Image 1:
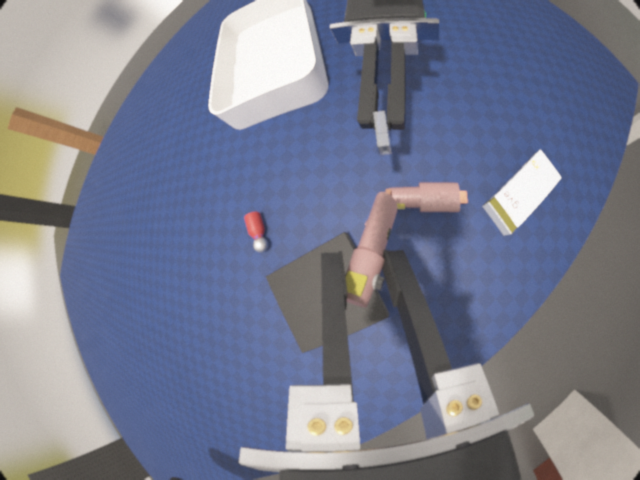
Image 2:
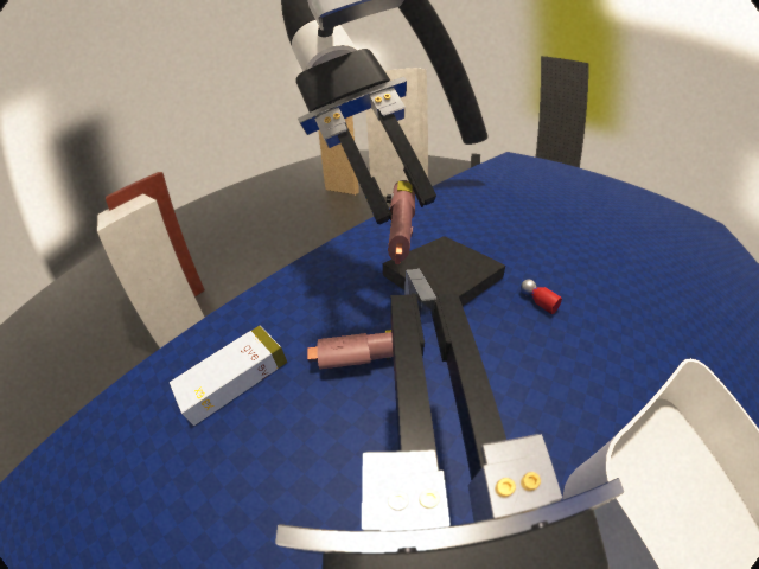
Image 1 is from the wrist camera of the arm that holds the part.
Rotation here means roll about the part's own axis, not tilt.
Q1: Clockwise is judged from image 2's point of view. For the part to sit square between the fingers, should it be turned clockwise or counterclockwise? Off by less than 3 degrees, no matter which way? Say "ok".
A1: Counterclockwise
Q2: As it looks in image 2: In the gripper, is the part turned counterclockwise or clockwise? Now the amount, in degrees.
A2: 20 degrees clockwise
